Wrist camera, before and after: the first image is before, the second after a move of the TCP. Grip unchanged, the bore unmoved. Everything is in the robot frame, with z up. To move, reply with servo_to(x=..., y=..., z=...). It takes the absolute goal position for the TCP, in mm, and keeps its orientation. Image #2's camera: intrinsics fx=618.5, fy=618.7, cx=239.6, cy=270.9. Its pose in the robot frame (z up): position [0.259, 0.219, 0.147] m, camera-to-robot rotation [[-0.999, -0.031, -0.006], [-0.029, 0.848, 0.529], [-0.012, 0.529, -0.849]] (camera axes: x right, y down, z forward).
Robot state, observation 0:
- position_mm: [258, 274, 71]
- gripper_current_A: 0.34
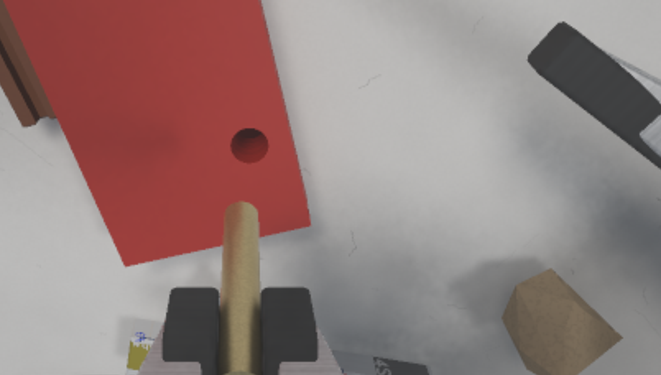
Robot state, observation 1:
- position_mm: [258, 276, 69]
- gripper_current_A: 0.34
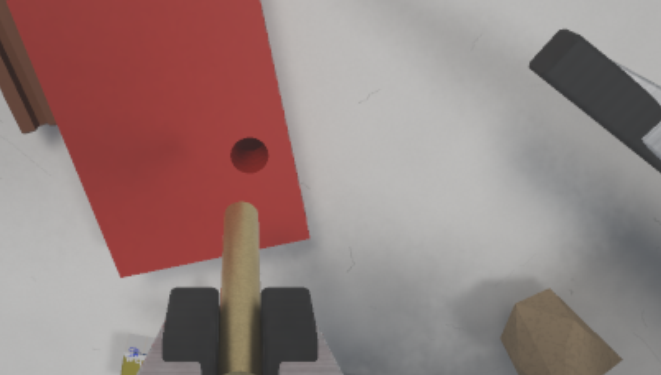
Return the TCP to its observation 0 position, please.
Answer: servo_to(x=258, y=274, z=71)

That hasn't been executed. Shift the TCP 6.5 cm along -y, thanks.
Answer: servo_to(x=258, y=211, z=69)

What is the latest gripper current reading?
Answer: 0.34 A
